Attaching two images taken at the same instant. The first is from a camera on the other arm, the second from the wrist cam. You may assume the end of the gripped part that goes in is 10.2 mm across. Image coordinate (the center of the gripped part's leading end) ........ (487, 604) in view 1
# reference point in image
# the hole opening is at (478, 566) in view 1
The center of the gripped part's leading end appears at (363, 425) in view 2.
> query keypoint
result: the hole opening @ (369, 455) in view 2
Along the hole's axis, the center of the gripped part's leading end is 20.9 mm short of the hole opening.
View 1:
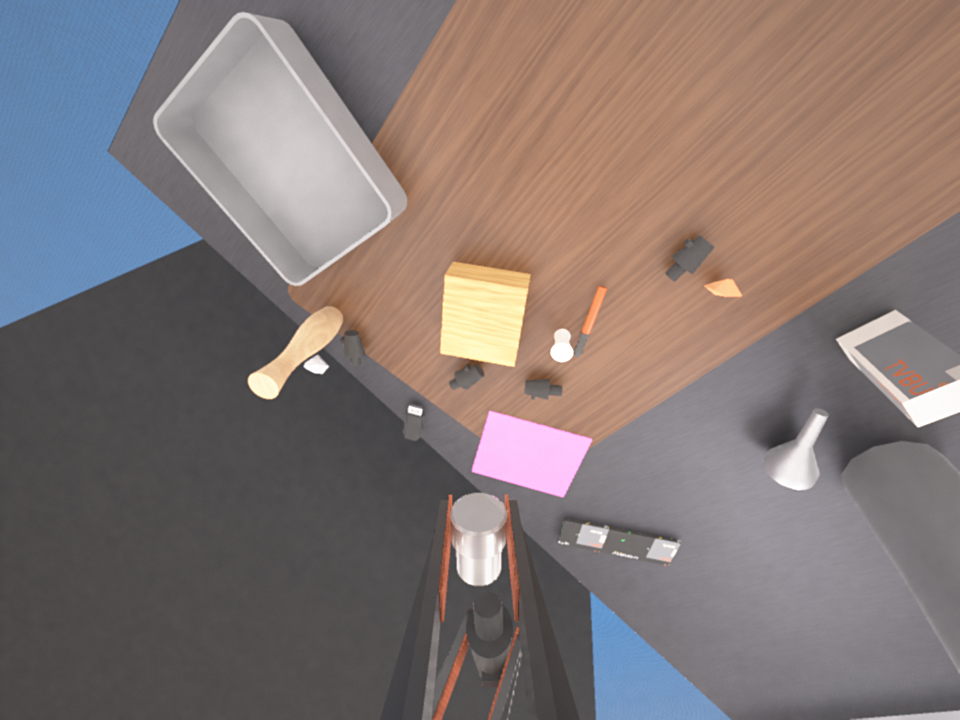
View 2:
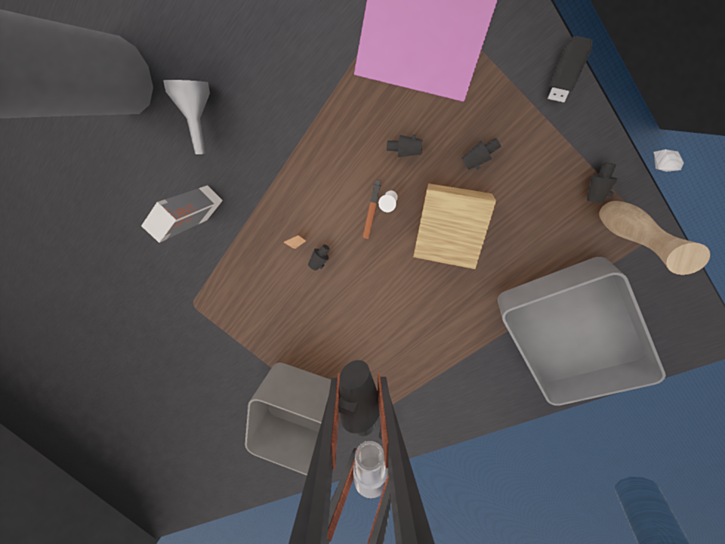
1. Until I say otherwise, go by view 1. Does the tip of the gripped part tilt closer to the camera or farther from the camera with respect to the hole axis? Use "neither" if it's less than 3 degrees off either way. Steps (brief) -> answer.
Tip at (487, 604)
30 mm back along its center line: (492, 658)
If it were straight, that would be at (487, 656)
The difference has a component of 1.8 px closer to the camera
At about 2.82 px/mm, that's 1.8 / 2.82 = 0.6 mm
Its tail end leans asin(0.6 / 30) = 1° that way, so its tip points farther from the camera
So: neither

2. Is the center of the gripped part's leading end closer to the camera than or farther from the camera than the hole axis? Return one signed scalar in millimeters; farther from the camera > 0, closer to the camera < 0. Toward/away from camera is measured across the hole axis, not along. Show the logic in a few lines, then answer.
View 1: tip at (487, 604), hole at (478, 566)
View 2: tip at (363, 425), hole at (369, 455)
Let g be the gap along the axis, d the offset away from view 1's camera, and s the offset to the right in view 1
s ≈ 2.9 mm
In view 1 it looks 11.9 mm out along the axis: 0.62 g - 0.78 d + 0.01 s = 11.9
In view 2 it looks 11.5 mm out along the axis: 0.45 g + 0.82 d + 0.36 s = 11.5
Solving: g = 20.8 mm, d = 1.3 mm
So: 1.3

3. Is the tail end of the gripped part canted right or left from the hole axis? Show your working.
Tip at (487, 604)
30 mm back along its center line: (492, 658)
If it were straight, that would be at (487, 656)
The difference has a component of 4.9 px right
At about 2.64 px/mm, that's 4.9 / 2.64 = 1.9 mm
Its tail end leans asin(1.9 / 30) = 4° that way, so its tip points left
So: right
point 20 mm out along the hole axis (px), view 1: (479, 606)
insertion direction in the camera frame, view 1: [0.00, -0.90, -0.43]
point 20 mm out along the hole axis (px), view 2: (368, 431)
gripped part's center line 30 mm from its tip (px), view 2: (355, 382)
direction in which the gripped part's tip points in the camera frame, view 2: [0.10, 0.84, 0.54]
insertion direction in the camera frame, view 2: [0.04, 0.84, 0.54]
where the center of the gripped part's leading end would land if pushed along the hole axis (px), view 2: (365, 450)
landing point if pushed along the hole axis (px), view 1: (487, 563)

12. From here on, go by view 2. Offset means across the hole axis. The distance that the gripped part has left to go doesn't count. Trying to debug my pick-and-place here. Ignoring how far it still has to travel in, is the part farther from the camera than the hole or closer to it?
Farther

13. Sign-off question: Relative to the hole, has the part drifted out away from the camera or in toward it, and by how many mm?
Out away from the camera, 2.4 mm

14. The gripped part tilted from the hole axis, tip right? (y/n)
yes

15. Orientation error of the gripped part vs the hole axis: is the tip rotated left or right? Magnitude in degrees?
right, 4 degrees
